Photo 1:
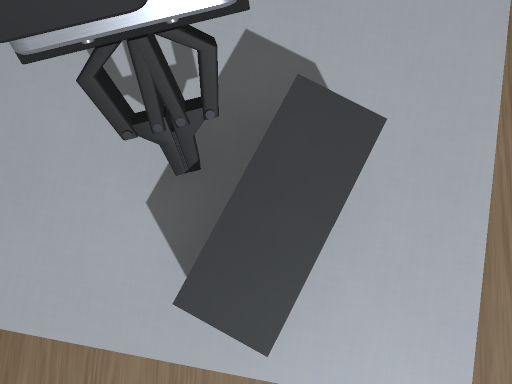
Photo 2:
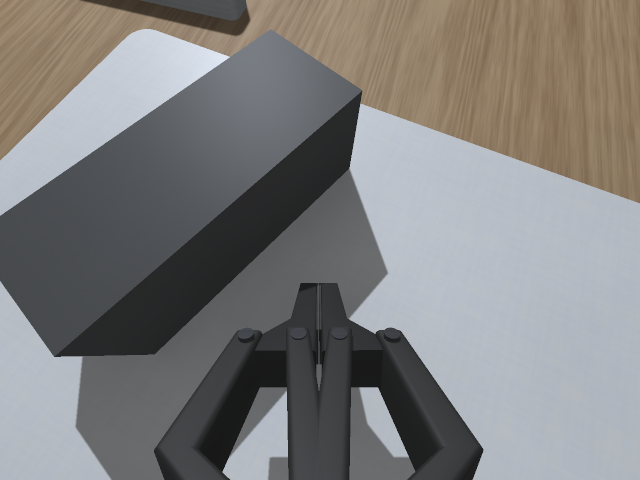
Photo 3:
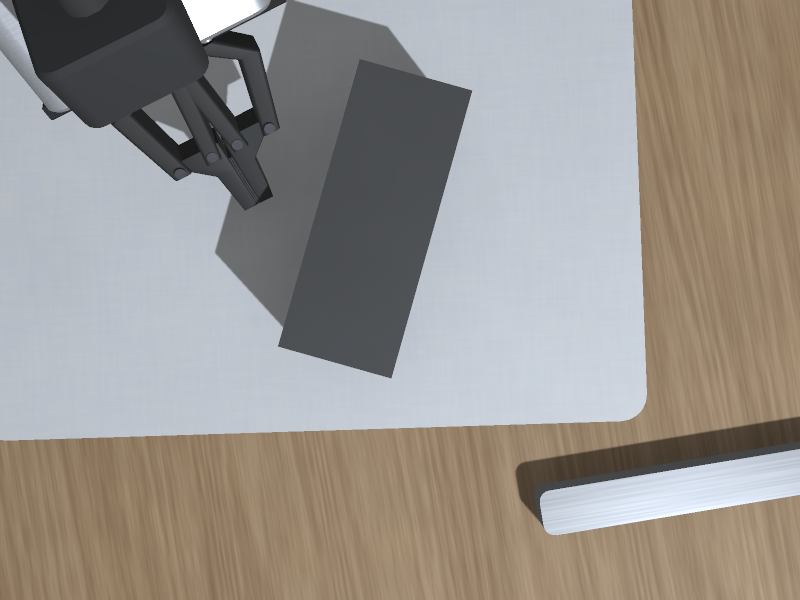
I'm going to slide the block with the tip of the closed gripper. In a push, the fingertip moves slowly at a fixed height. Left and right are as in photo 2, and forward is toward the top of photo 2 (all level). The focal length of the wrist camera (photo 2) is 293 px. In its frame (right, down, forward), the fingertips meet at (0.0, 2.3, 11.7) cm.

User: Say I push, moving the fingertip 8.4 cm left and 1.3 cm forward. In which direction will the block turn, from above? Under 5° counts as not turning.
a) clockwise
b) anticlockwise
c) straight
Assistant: a

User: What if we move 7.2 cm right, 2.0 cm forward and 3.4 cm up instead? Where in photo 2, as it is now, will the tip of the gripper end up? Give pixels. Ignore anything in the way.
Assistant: (547, 216)

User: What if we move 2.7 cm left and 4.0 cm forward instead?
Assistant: (259, 209)

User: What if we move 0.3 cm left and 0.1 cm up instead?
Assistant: (310, 298)

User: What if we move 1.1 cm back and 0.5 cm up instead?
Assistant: (318, 327)

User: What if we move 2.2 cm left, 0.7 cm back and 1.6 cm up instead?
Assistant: (254, 311)

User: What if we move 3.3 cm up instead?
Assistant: (318, 280)
